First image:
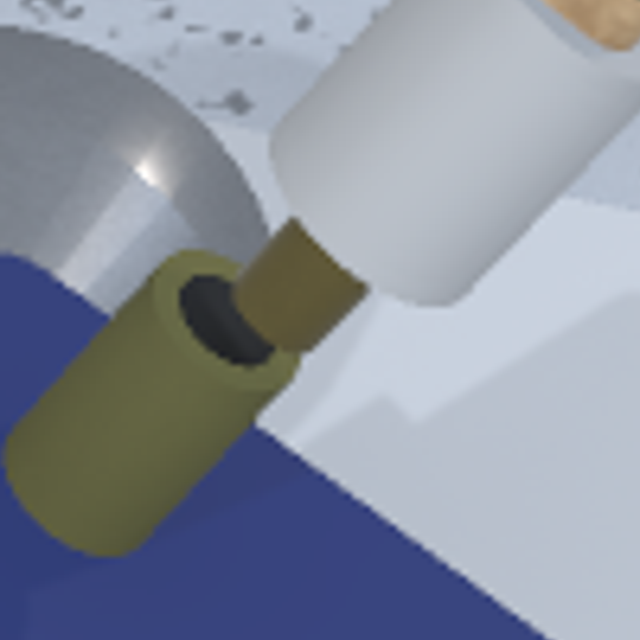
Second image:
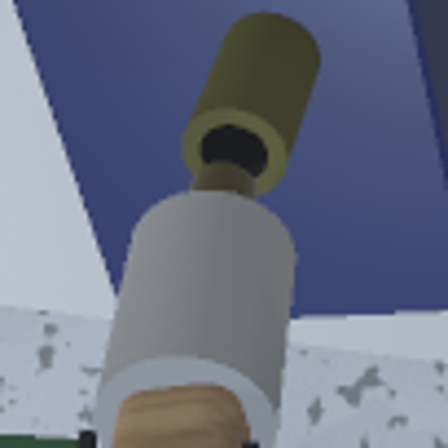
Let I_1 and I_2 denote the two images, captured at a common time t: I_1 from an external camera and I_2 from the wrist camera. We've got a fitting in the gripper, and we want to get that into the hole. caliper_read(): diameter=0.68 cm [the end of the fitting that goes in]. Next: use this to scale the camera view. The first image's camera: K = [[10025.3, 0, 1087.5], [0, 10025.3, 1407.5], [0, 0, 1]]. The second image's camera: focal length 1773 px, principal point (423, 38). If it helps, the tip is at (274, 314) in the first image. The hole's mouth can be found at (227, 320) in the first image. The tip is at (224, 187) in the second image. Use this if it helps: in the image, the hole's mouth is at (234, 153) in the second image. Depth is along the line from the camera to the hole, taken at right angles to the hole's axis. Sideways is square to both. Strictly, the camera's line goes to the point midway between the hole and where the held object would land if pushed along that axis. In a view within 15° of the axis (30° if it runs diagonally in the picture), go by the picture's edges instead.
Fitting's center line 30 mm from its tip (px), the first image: (563, 4)
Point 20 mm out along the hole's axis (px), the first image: (399, 129)
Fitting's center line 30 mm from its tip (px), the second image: (188, 406)
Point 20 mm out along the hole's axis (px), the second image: (184, 284)
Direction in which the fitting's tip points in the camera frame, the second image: [0.01, -0.55, 0.83]
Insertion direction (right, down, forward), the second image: [0.14, -0.54, 0.83]
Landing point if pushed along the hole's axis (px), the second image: (231, 168)
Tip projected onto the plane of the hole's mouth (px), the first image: (247, 343)
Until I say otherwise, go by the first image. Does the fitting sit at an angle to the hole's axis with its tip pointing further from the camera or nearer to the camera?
Nearer
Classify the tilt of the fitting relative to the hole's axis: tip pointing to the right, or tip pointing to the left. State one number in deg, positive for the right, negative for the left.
-1
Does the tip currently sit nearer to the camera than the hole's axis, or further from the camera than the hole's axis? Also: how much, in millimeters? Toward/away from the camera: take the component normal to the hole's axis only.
Nearer, 0.4 mm
